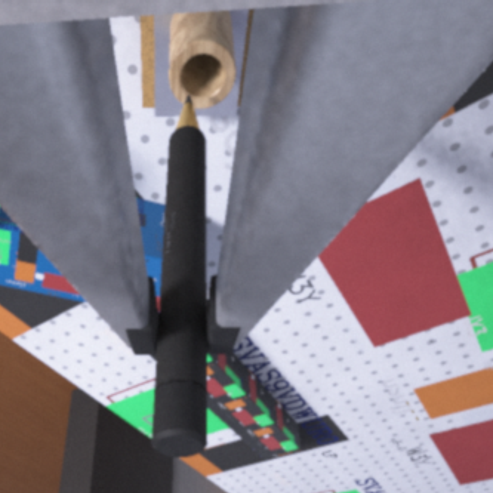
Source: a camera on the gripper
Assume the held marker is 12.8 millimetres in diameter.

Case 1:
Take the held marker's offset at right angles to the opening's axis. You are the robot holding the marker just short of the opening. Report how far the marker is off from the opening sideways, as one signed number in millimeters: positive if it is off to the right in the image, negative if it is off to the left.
-5.1 mm
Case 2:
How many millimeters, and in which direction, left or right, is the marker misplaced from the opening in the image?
5.1 mm, left
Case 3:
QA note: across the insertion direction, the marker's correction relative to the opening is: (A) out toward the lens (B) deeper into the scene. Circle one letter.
A
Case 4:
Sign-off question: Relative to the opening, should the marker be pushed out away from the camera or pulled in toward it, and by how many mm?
In toward the camera, 3.4 mm
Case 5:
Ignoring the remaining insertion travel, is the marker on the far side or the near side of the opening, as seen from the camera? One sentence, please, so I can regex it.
It is on the far side.
